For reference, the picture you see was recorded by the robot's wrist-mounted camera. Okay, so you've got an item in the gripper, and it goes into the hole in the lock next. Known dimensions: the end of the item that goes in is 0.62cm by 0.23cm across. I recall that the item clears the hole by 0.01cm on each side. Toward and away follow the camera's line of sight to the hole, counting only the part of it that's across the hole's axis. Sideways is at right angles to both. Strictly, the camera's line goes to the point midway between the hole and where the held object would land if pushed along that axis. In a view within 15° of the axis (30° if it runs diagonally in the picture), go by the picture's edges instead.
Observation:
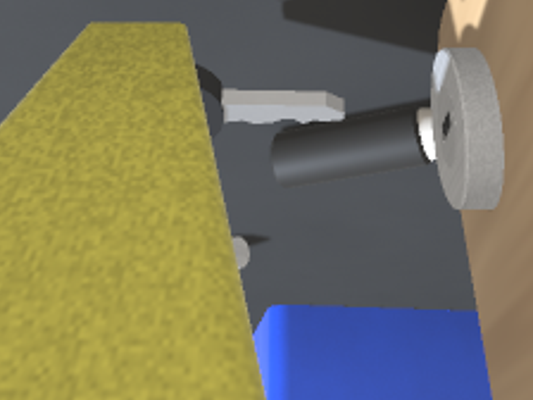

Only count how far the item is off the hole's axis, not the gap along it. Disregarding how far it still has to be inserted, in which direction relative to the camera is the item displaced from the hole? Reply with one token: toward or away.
toward

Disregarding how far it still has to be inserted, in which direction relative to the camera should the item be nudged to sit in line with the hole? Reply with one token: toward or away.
away

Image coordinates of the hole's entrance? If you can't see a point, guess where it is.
(446, 125)

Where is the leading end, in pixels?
(343, 109)

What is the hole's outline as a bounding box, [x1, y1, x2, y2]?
[441, 108, 451, 141]

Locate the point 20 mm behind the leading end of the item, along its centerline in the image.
(213, 106)

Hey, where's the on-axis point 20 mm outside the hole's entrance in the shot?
(321, 125)

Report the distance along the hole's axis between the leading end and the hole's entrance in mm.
16.8 mm

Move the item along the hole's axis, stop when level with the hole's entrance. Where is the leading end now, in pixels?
(452, 109)
